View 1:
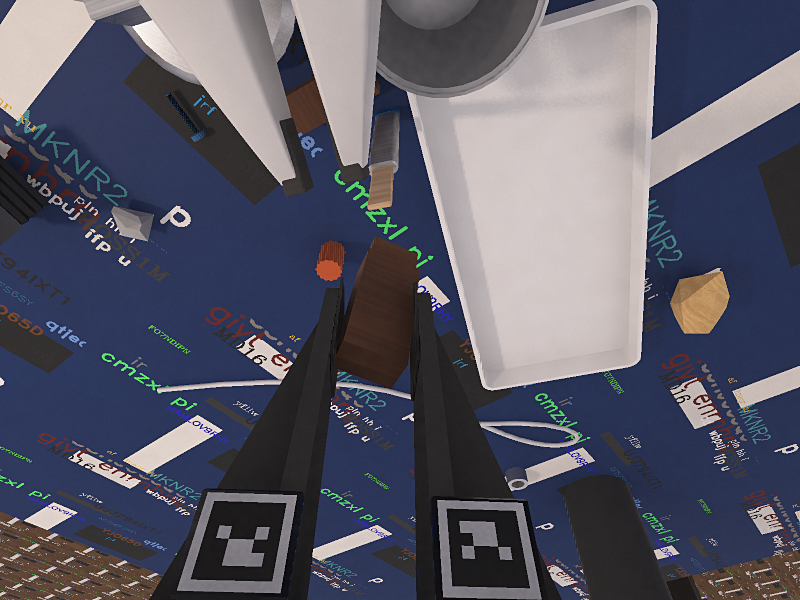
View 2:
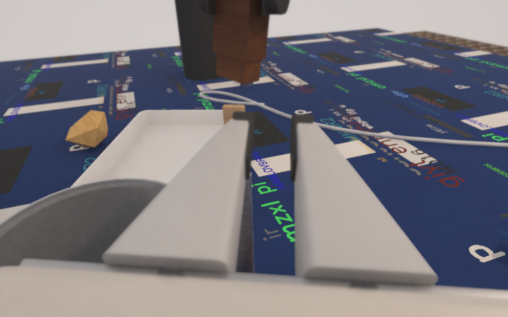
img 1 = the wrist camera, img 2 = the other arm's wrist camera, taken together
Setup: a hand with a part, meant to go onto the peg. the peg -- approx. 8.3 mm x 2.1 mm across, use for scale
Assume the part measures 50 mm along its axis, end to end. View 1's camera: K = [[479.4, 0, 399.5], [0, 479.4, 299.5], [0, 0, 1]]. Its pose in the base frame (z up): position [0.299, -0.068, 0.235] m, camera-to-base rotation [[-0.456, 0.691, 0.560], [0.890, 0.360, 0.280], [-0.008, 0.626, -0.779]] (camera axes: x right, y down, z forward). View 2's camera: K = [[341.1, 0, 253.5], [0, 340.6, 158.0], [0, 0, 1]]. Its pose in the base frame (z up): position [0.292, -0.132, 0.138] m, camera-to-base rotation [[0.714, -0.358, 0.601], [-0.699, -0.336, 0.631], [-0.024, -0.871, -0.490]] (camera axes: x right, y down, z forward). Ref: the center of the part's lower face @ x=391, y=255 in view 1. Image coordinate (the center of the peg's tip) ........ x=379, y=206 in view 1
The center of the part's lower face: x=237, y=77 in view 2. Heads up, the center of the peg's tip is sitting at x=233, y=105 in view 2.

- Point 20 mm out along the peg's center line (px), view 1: x=376, y=238
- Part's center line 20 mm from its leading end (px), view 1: x=383, y=292
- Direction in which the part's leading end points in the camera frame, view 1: [0.11, -0.65, 0.76]
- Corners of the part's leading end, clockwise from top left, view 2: x=215, y=74, x=232, y=71, x=260, y=80, x=243, y=85
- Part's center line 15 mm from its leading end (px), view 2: x=239, y=38
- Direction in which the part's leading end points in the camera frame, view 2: [-0.08, 0.87, 0.49]
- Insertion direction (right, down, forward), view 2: [0.02, 0.87, 0.49]
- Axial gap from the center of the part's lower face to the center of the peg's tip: 5.7 mm
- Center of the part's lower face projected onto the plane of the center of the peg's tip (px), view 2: x=238, y=91
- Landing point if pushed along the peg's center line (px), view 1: x=392, y=246
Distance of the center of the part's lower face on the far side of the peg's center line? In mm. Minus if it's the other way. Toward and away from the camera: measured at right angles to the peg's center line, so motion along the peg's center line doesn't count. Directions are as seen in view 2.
+15.6
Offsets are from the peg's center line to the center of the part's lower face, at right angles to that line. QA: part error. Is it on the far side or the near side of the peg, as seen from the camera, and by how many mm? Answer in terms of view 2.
Far side, 15.6 mm
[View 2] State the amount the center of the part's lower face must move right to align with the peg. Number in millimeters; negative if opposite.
-2.1
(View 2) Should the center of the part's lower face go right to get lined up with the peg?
No
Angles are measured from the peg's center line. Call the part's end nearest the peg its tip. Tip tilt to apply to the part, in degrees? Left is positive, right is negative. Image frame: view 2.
-6°
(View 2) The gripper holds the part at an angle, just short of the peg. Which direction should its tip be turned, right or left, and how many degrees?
Right, 6 degrees
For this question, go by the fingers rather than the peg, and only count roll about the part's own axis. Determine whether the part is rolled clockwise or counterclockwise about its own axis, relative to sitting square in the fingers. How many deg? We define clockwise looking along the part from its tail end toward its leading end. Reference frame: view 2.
20° clockwise
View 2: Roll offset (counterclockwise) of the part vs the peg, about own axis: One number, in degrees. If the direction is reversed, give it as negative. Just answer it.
-37
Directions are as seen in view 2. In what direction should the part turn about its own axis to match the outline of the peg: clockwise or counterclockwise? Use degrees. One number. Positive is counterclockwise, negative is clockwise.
+37
